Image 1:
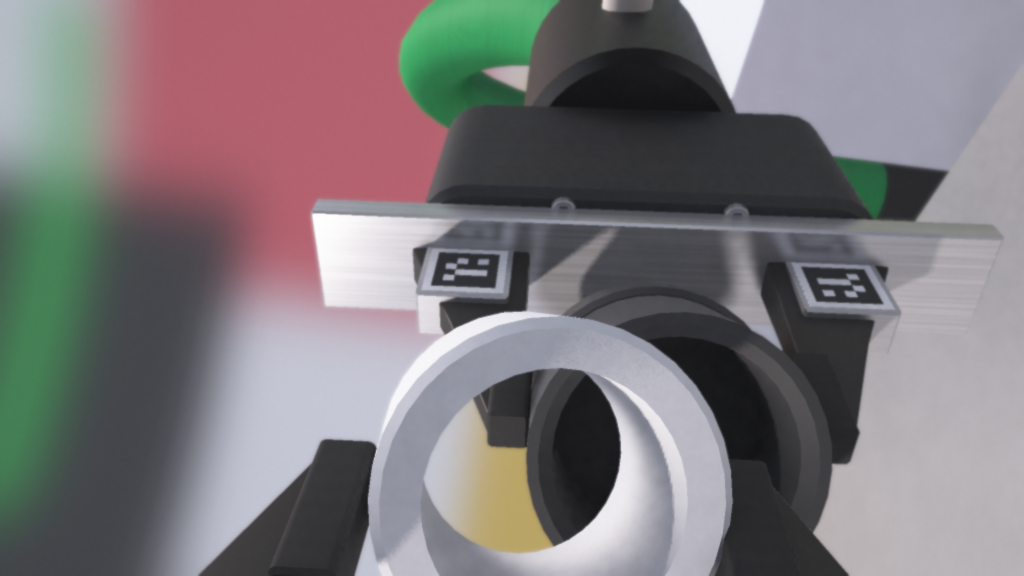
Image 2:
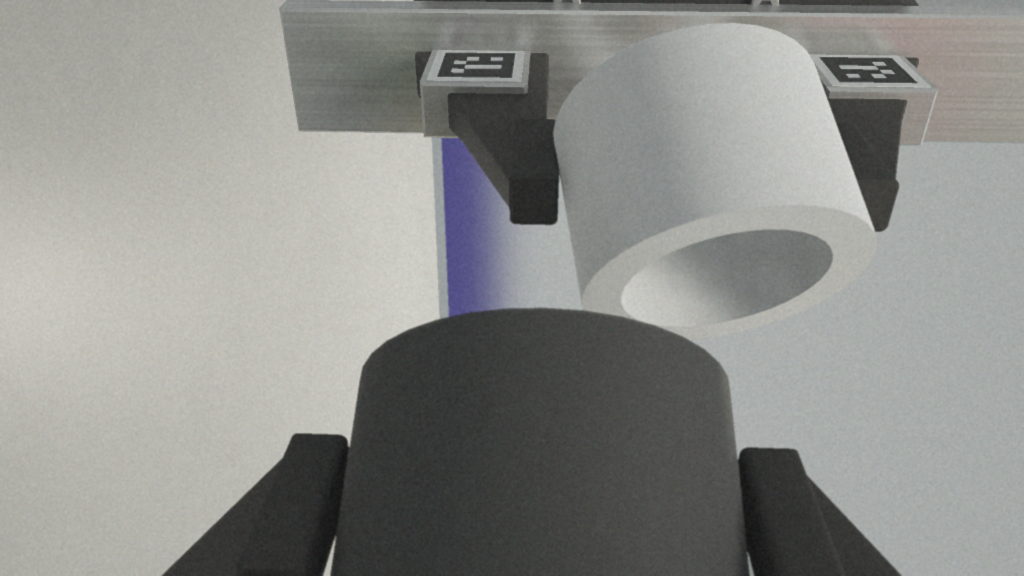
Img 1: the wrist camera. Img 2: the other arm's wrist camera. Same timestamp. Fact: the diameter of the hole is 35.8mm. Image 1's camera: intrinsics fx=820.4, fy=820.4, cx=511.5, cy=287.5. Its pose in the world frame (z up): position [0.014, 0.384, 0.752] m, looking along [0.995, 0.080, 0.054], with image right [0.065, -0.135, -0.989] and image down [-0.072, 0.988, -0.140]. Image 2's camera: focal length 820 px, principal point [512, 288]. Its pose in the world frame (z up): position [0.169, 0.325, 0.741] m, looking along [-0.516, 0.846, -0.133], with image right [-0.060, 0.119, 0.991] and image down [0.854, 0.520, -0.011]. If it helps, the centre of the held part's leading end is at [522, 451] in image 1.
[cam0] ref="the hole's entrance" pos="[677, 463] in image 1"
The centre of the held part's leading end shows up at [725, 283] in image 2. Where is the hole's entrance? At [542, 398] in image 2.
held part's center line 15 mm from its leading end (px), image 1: [539, 477]
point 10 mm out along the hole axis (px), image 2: [544, 324]
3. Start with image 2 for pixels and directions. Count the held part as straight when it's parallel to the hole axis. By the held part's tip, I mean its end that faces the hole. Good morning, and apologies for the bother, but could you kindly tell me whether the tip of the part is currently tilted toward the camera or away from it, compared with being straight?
Away
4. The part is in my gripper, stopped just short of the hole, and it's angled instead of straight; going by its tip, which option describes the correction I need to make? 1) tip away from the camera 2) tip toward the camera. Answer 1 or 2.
2
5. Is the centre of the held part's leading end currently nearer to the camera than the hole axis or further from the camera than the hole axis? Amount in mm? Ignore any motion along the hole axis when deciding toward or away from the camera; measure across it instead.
1.7 mm nearer
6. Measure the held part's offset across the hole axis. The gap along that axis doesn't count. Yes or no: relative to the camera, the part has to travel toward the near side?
No
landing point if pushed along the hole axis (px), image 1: [525, 424]
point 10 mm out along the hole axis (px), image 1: [689, 485]
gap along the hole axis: 13.9 mm
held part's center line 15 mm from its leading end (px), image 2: [698, 180]
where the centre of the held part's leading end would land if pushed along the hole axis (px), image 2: [736, 388]
